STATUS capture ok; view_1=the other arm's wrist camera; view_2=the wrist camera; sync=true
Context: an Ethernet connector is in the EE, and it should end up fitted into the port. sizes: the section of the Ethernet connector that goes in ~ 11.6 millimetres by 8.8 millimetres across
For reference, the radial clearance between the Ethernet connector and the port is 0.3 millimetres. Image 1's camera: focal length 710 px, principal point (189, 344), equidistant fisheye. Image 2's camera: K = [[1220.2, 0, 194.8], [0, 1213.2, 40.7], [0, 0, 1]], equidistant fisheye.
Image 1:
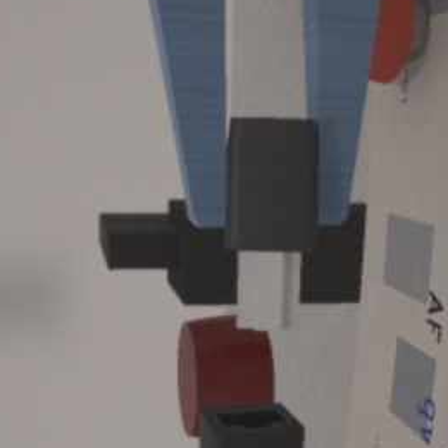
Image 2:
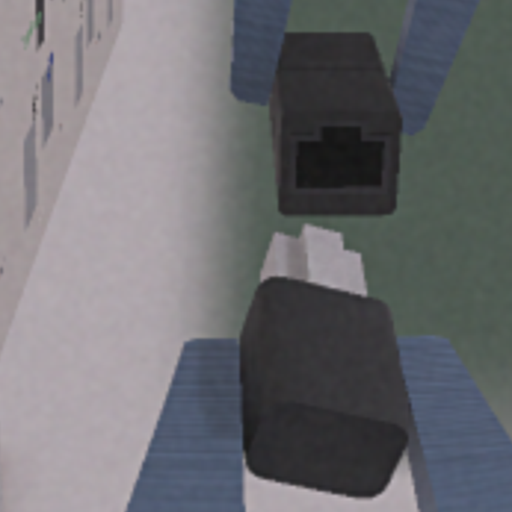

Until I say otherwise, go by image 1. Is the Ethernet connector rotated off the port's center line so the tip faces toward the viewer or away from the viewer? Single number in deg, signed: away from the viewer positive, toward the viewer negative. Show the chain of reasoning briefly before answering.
If it were straight, the Ethernet connector would be seen about 78° from end-on
It's seen about 79° from end-on
Its back end leans 79 - 78 = 1° away from the viewer, so its tip points toward the viewer
=> -1
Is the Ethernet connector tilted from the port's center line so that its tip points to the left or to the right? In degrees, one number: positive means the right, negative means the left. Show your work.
Tip at (267, 325)
30 mm back along its center line: (270, 170)
If it were straight, that would be at (268, 170)
The difference has a component of 2.7 px to the right
At about 5.29 px/mm, that's 2.7 / 5.29 = 0.5 mm
Its back end leans asin(0.5 / 30) = 1° that way, so its tip points to the left
=> -1
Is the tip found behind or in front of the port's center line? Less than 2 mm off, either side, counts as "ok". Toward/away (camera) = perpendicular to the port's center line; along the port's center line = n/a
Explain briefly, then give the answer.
Image 1: tip at (267, 325), port at (250, 417)
Image 2: tip at (309, 263), port at (339, 164)
Let g be the gap along the axis, d the offset away from image 1's camera, and s the offset to the right in image 1
s ≈ 2.9 mm
In image 1 it looks 18.0 mm out along the axis: 0.94 g + 0.33 d = 18.0
In image 2 it looks 11.9 mm out along the axis: 0.43 g + 0.78 d - 0.45 s = 11.9
Solving: g = 16.4 mm, d = 7.9 mm
=> Behind
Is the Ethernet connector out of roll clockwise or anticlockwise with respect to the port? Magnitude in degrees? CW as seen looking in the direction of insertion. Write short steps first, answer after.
Across its tip, its midline runs from (237, 324) to (296, 326)
Matched to the port, that would run from (238, 326) to (295, 324)
So it's rolled about 15° clockwise
=> 15 degrees clockwise
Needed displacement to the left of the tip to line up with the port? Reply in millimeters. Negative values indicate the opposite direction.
2.9
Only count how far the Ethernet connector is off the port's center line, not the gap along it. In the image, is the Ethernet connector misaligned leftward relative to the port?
No
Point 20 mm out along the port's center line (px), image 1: (251, 314)
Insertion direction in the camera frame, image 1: [0.01, 0.97, 0.23]
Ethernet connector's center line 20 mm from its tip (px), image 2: (317, 347)
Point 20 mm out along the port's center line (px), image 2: (353, 231)
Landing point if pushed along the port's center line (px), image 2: (302, 206)
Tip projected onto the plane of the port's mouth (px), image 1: (265, 405)
